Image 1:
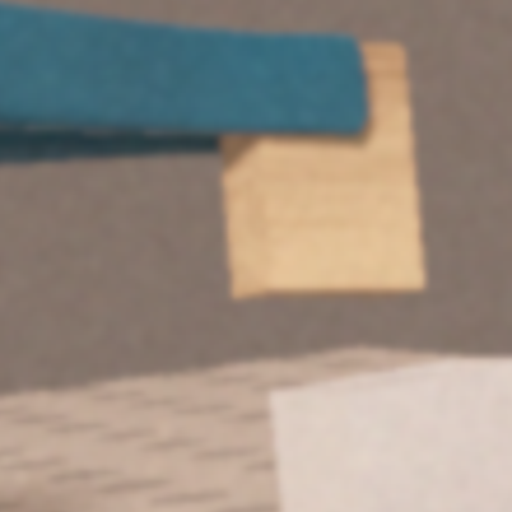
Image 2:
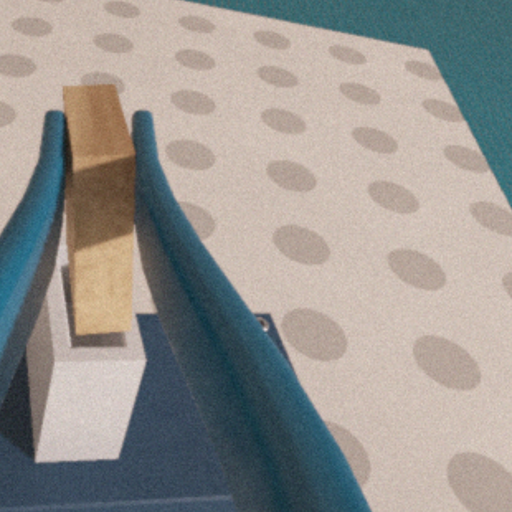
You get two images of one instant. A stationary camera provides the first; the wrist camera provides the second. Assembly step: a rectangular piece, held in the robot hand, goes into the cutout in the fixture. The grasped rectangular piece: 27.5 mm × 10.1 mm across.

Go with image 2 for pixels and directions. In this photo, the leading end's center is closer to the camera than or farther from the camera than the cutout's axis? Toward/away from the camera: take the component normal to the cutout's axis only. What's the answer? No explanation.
Closer
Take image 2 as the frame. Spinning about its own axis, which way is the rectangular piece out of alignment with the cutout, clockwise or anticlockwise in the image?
It's out clockwise.
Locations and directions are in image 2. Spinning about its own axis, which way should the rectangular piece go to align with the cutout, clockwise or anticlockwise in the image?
It should go anticlockwise.
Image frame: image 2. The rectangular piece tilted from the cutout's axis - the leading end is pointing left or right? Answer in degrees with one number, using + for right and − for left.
+10
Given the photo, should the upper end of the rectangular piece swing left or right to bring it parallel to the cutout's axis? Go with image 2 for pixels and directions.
Right
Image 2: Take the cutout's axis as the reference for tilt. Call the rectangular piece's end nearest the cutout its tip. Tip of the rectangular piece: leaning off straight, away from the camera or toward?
Toward
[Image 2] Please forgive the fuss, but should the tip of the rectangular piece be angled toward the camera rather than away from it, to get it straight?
No
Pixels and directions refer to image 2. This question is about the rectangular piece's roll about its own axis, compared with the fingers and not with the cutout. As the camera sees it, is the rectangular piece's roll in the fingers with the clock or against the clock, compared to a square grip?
against the clock
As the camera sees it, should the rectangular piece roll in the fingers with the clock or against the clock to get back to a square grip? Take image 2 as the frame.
with the clock
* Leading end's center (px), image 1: (329, 293)
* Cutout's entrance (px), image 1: (400, 375)
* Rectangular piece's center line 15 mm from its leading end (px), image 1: (321, 193)
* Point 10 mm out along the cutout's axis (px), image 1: (394, 309)
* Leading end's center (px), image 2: (96, 283)
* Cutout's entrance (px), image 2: (88, 292)
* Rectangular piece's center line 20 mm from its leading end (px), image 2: (96, 198)
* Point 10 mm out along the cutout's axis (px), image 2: (96, 259)
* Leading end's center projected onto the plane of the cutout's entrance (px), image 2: (86, 330)
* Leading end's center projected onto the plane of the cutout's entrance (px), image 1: (339, 384)
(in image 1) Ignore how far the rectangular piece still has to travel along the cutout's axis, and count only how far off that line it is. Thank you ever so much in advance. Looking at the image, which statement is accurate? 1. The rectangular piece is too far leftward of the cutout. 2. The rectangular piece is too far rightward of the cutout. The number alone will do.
1
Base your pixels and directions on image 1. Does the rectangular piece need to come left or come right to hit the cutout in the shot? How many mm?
Right, 9.4 mm
